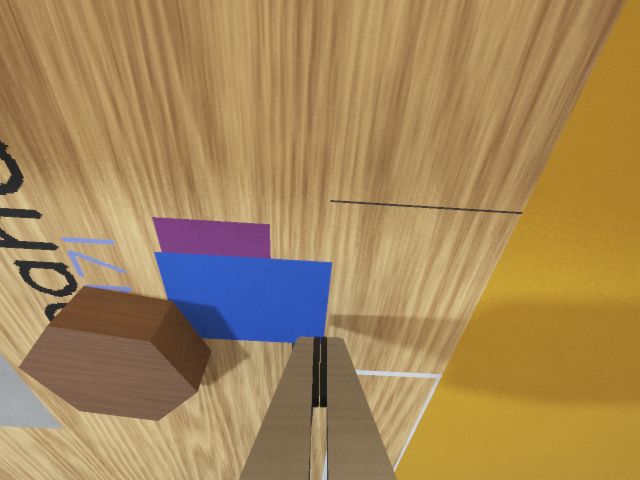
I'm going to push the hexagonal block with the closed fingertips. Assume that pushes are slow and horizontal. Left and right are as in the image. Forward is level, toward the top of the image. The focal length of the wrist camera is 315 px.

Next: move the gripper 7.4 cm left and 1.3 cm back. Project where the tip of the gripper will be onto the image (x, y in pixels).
(146, 359)

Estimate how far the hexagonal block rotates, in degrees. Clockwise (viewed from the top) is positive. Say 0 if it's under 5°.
0

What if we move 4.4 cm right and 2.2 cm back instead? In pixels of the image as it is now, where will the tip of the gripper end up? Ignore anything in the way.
(420, 375)

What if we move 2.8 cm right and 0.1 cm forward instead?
(391, 341)
